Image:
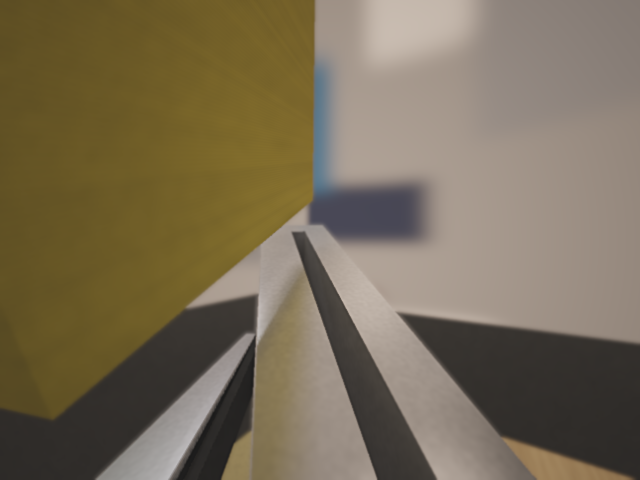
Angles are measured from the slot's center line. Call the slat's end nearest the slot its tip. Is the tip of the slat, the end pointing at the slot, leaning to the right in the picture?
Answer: Yes
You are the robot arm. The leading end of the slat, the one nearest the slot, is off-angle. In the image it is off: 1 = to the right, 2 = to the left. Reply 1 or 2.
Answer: 1
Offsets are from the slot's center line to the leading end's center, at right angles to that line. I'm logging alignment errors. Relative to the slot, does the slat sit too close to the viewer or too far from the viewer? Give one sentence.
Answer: It sits too close to the viewer.
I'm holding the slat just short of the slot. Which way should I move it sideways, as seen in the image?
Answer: Right.
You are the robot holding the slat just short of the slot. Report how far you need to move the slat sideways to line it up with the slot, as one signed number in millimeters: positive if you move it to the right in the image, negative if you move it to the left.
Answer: +9.8 mm
